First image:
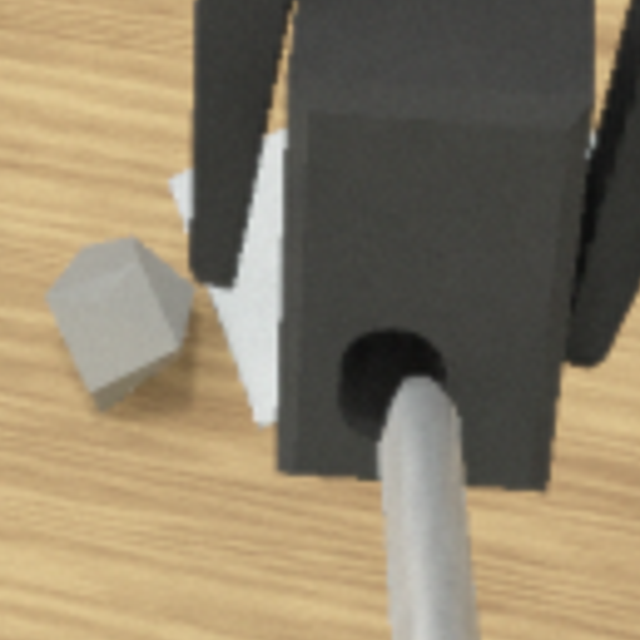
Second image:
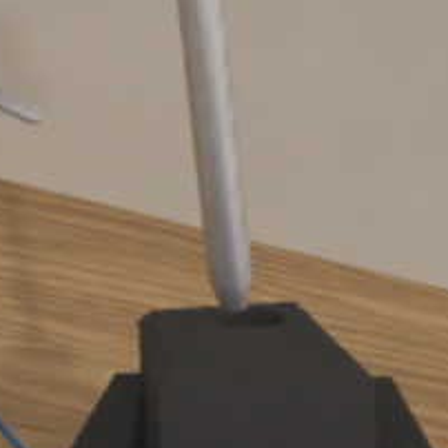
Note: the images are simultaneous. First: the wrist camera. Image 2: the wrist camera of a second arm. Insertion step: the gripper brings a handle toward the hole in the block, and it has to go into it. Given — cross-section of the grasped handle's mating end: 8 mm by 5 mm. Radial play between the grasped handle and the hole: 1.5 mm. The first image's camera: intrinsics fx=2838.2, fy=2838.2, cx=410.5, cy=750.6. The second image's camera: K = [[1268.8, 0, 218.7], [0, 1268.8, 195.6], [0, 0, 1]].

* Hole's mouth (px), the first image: (391, 387)
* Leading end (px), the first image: (415, 402)
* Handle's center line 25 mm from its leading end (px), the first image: (433, 611)
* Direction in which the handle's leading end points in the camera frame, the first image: [-0.05, -0.66, 0.75]
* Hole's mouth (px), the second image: (250, 318)
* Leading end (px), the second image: (234, 305)
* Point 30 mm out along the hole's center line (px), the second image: (241, 64)
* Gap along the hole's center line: 2 mm
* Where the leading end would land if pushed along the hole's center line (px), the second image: (234, 318)
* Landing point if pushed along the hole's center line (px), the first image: (416, 389)
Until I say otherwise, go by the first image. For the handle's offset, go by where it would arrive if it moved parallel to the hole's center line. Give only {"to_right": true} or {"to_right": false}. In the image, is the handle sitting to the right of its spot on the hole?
{"to_right": true}
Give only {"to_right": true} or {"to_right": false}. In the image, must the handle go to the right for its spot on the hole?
{"to_right": false}
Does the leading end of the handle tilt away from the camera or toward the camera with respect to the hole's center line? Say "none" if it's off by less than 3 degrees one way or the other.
Away
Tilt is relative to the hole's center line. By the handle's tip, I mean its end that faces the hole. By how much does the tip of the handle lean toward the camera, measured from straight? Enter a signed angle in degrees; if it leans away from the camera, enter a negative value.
-5°
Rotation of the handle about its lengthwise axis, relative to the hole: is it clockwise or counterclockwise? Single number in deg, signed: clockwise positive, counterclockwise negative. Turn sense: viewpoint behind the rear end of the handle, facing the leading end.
12
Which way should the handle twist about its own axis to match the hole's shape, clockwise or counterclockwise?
Counterclockwise
